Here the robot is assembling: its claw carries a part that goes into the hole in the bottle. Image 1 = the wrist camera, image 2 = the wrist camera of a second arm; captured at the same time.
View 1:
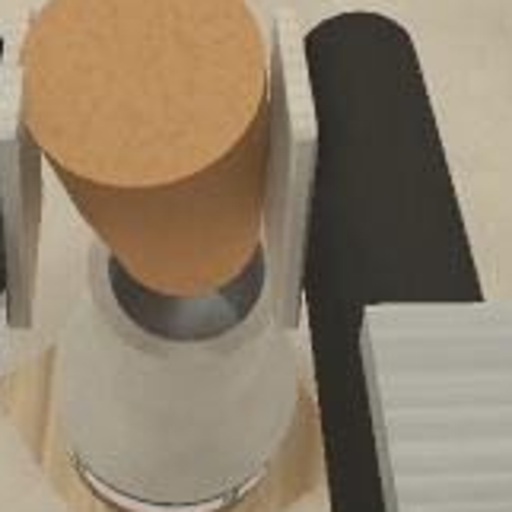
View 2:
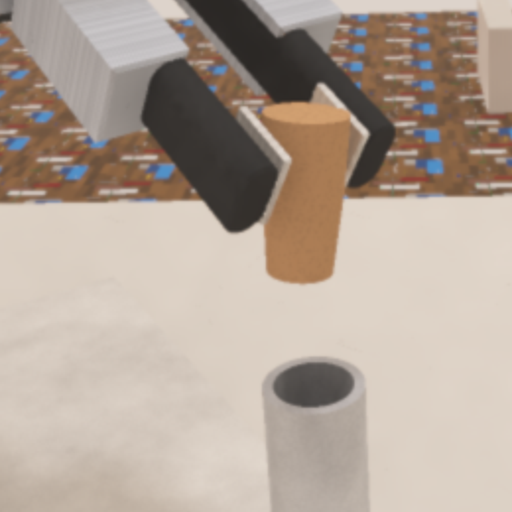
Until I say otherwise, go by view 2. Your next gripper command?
Tilt the part's top 5.3° to the left and 4.7° toward the viewer, pivoting on its tip. Shift the part 1.9 mm to the right and 4.2 mm toward the viewer. Then guide it straight in.
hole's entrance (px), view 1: (187, 266)
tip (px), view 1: (185, 223)
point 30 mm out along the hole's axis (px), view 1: (195, 184)
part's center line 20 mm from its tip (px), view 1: (165, 156)
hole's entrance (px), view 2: (313, 384)
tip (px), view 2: (299, 270)
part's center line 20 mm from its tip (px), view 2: (303, 193)
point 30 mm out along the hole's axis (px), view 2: (307, 277)
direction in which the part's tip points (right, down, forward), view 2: [-0.05, 0.97, 0.25]
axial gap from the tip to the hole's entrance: 29.7 mm
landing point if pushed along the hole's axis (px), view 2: (305, 375)
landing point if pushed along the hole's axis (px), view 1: (178, 298)
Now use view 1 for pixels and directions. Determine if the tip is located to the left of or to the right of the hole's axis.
left
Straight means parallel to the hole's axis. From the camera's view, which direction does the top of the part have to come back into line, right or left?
Right
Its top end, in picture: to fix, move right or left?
right
